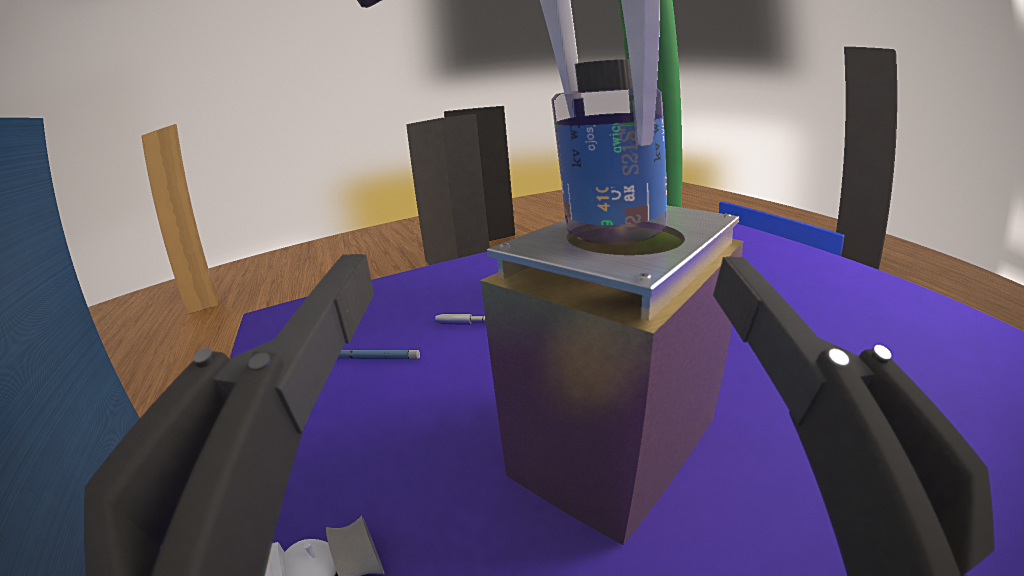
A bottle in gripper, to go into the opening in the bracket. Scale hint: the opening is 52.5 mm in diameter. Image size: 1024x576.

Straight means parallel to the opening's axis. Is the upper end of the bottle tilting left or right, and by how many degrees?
Left, 2.4 degrees
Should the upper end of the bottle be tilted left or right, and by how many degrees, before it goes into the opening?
Right, 2.4 degrees
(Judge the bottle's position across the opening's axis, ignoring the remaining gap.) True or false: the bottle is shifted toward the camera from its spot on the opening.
False
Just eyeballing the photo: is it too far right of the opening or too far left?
It's too far left.
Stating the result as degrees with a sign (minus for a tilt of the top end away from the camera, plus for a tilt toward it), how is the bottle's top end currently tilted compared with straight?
+4.7°
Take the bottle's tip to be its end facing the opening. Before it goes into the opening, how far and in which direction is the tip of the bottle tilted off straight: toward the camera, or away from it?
4.7° away from the camera
